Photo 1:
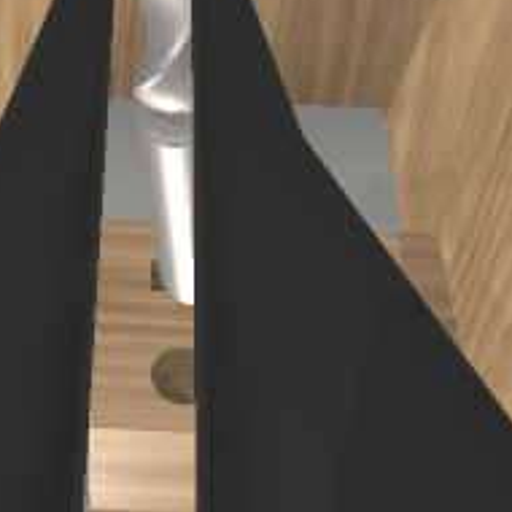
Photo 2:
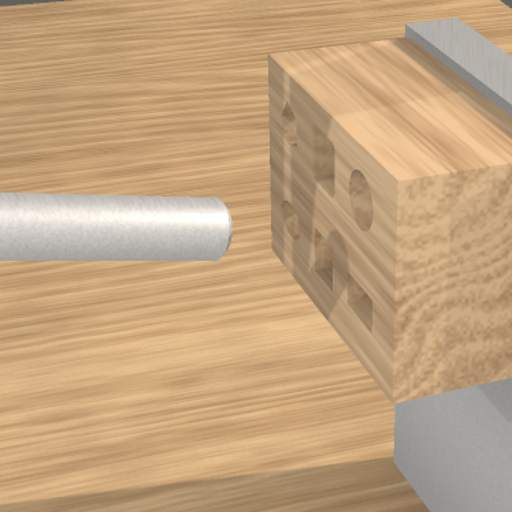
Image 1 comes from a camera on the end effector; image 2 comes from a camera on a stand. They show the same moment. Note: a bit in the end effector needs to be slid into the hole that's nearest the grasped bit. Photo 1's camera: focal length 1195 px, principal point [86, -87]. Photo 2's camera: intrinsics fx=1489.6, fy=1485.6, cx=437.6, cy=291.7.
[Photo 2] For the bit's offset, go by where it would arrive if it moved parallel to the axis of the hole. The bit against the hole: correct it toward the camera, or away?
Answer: toward the camera

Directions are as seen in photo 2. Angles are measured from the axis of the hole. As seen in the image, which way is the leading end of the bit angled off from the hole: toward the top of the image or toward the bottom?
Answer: bottom

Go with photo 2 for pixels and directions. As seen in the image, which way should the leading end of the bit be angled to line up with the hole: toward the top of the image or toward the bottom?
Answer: top

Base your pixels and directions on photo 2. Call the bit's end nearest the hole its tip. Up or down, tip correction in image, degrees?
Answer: Up 9.1°

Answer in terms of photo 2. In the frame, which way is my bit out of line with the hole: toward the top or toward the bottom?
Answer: bottom

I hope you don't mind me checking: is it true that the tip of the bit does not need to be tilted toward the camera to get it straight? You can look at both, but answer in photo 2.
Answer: No

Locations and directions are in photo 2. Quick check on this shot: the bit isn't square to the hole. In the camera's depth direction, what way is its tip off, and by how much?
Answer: Away from the camera, 10.7°

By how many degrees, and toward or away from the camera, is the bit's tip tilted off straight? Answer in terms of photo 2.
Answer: 10.7 degrees, away from the camera.
